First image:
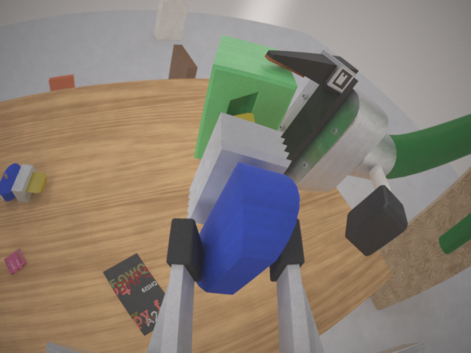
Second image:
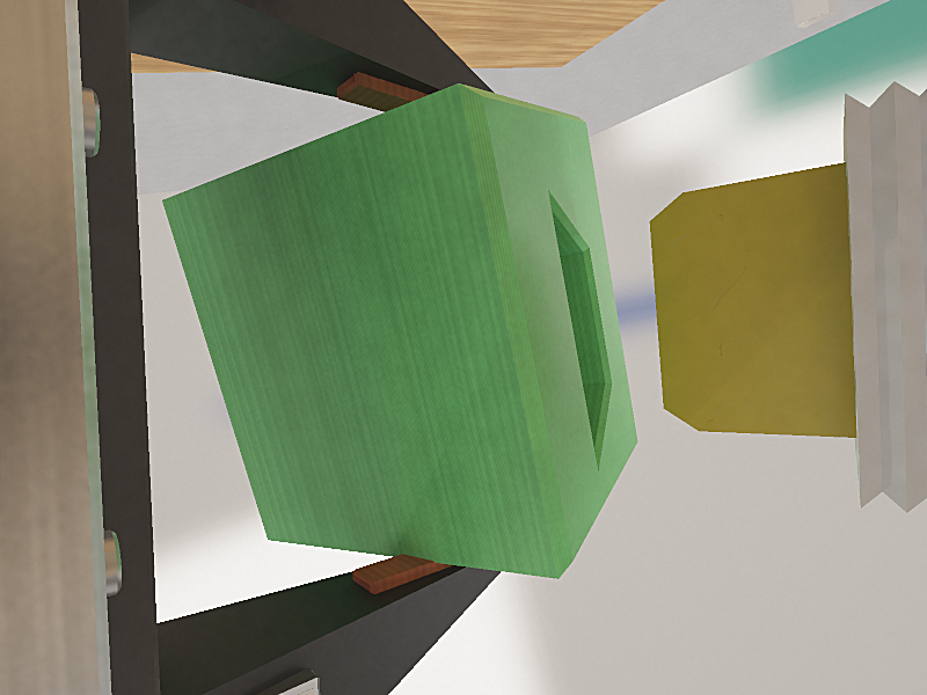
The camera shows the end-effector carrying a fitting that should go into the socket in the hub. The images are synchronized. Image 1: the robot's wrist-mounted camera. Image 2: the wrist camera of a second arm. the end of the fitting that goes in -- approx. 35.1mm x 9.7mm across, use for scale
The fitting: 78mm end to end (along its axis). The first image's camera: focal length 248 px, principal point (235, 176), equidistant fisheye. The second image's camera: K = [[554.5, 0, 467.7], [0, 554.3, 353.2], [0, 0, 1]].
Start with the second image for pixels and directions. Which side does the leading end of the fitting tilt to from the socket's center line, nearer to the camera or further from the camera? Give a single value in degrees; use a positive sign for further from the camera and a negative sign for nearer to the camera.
+3

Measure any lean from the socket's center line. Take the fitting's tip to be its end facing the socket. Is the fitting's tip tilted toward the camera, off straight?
No.

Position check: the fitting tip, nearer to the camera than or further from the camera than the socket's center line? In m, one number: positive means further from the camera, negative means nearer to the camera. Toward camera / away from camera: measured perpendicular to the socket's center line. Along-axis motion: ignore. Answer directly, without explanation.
+0.003

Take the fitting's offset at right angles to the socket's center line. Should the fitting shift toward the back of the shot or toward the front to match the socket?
Toward the front

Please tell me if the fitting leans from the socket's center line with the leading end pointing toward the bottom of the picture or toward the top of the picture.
up

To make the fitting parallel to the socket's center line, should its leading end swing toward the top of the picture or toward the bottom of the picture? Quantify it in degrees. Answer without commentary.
down, 3°

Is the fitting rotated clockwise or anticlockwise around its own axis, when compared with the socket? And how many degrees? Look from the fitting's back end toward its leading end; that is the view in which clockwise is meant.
clockwise, 8°

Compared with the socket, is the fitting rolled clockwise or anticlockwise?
clockwise
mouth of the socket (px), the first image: (236, 121)
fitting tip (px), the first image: (229, 132)
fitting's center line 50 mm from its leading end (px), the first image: (233, 210)
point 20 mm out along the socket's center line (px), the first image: (235, 144)
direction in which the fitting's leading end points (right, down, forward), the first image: [-0.04, -0.71, 0.70]
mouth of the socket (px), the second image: (588, 326)
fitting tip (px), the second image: (663, 314)
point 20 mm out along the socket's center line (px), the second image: (720, 312)
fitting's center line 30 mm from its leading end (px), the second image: (902, 297)
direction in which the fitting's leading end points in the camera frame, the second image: [-0.83, 0.03, 0.56]
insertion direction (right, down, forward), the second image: [-0.85, 0.08, 0.51]
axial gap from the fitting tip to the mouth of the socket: 0.011 m
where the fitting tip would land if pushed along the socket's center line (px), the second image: (594, 322)
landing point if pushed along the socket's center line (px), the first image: (230, 120)
